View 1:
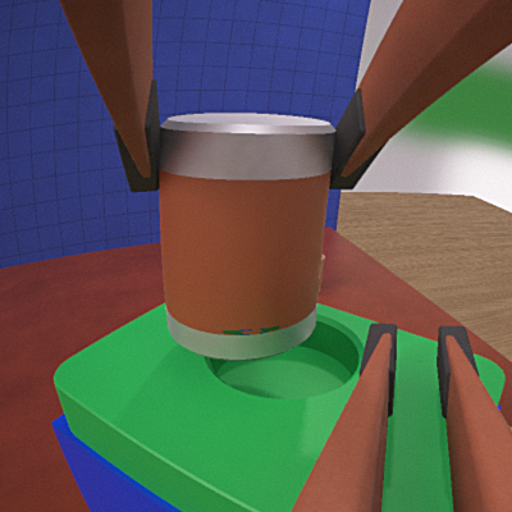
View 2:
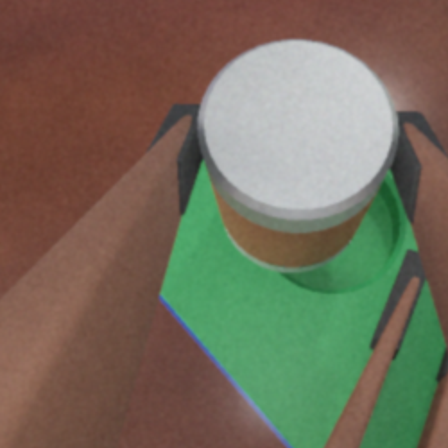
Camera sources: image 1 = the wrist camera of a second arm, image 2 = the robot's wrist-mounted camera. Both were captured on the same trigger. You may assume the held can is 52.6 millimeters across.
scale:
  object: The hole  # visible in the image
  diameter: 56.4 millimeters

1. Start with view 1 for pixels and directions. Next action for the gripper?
Move the held can 16 mm right and 1 mm away from the camera. Then slide it straight in.
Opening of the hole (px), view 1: [284, 347]
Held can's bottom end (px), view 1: [241, 321]
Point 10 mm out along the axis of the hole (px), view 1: [285, 323]
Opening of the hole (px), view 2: [329, 215]
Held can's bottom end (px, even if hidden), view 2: [291, 202]
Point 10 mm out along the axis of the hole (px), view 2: [332, 207]
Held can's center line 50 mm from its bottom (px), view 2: [295, 148]
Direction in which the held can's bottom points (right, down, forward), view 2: [-0.02, 0.43, 0.90]
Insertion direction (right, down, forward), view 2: [-0.02, 0.43, 0.90]
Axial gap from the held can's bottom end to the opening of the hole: 12 mm
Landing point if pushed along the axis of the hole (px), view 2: [290, 211]
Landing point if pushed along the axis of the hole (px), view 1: [242, 349]
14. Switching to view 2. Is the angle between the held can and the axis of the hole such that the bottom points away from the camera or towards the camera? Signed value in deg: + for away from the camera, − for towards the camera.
0
